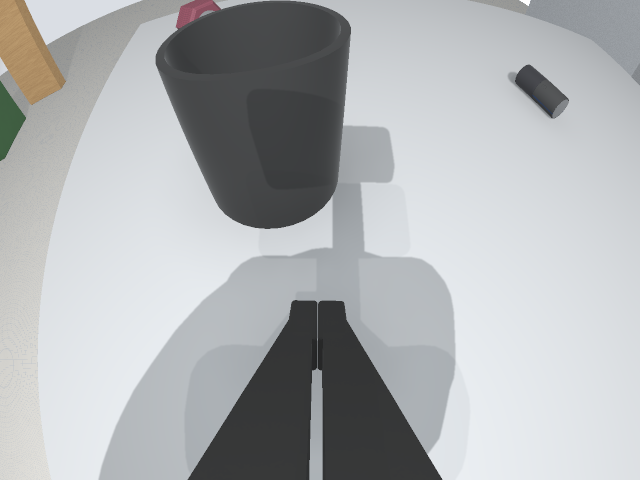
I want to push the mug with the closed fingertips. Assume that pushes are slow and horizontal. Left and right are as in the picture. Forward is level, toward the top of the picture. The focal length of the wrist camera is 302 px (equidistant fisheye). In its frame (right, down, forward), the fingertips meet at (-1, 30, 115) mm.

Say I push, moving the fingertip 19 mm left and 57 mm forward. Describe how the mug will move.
It slides along with almost no turn.

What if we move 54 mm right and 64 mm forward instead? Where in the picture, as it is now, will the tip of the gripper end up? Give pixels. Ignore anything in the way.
(425, 186)

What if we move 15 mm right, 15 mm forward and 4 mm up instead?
(355, 276)

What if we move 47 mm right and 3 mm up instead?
(433, 311)
